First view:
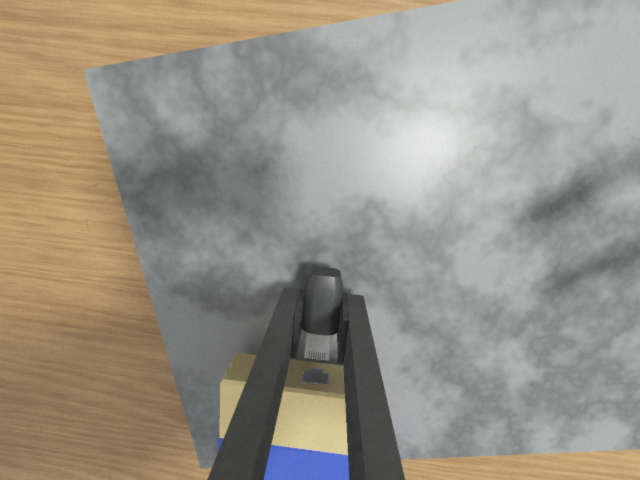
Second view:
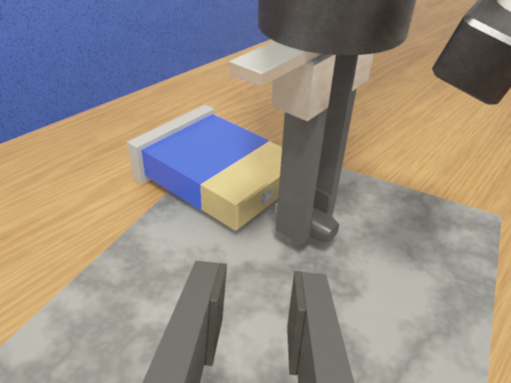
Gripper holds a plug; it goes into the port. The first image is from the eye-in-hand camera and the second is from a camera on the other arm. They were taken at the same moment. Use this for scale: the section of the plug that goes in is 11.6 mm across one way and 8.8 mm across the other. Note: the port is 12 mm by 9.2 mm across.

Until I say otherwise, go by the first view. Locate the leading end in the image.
[316, 355]
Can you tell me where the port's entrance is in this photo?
[315, 377]
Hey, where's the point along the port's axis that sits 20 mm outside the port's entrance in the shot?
[319, 340]
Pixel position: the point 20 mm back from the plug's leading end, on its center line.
[320, 317]
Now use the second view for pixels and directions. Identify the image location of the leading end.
[279, 203]
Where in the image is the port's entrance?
[267, 195]
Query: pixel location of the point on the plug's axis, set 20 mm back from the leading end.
[304, 217]
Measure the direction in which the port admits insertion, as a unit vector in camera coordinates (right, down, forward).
[-0.77, -0.42, 0.48]
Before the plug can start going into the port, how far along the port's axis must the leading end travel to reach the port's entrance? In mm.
10.9 mm
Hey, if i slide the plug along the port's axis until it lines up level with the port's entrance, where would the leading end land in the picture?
[267, 196]
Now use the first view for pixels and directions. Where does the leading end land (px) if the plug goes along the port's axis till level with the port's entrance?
[314, 374]
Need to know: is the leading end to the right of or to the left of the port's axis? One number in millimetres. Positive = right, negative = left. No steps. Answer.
-0.6
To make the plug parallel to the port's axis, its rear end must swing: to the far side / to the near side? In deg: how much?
0 degrees
